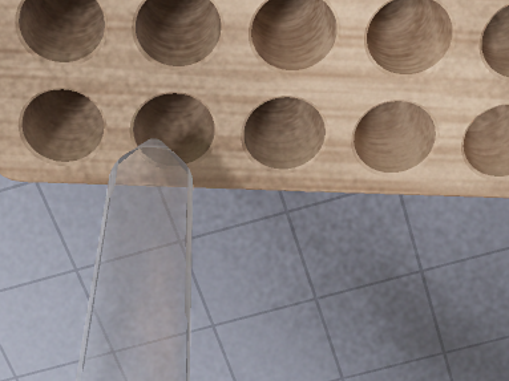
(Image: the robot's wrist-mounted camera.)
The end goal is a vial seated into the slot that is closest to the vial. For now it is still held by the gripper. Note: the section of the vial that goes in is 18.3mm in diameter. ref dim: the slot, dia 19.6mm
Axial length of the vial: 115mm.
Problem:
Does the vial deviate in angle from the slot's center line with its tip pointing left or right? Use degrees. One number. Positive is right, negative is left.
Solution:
1
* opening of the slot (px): [173, 131]
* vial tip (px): [154, 147]
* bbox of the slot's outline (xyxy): [133, 94, 214, 166]
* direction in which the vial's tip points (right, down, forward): [0.02, -0.42, 0.91]
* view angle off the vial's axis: 29 degrees
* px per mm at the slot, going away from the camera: 3.7
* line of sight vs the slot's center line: 28 degrees
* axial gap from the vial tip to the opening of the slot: 7.4 mm
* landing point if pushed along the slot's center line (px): [154, 132]
